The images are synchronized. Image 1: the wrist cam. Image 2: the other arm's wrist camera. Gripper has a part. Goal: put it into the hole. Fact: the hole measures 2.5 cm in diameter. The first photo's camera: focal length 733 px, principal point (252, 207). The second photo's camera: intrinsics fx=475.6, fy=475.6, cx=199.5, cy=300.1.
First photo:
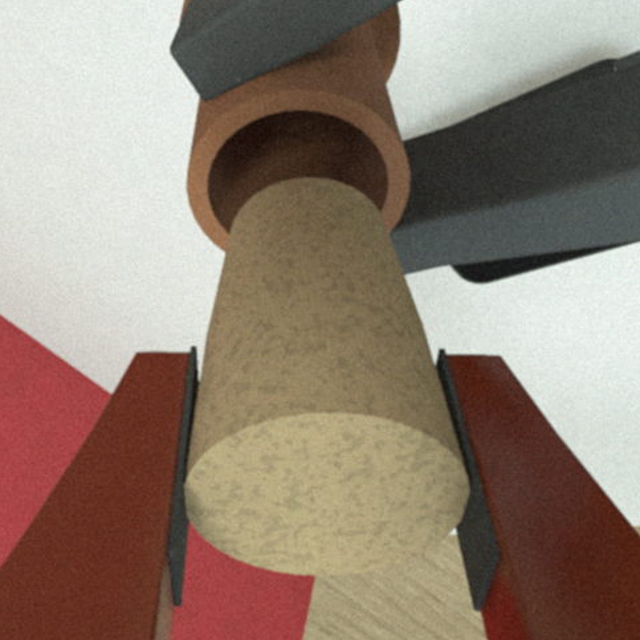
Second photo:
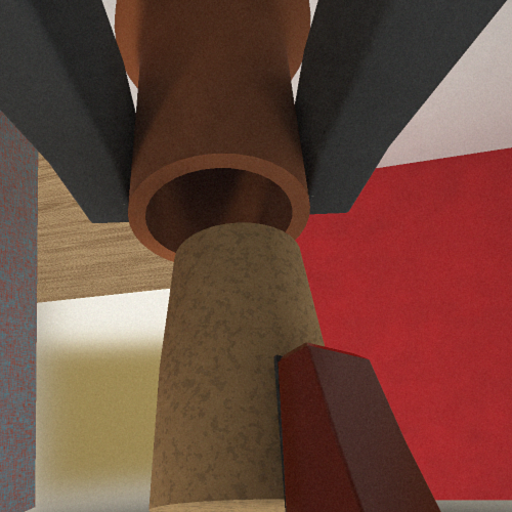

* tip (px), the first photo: (307, 242)
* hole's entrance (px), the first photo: (297, 189)
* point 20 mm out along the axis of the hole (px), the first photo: (302, 288)
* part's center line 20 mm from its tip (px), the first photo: (315, 358)
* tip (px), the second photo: (237, 261)
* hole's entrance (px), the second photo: (218, 220)
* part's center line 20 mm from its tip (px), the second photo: (243, 379)
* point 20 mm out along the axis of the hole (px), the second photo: (222, 326)
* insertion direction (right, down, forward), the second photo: [-0.01, -0.88, 0.48]
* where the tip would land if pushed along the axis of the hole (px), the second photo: (234, 220)
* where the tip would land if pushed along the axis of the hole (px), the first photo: (305, 205)
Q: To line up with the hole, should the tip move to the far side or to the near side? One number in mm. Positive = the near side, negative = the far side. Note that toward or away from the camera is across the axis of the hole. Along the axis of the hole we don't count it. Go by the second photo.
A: 0.3
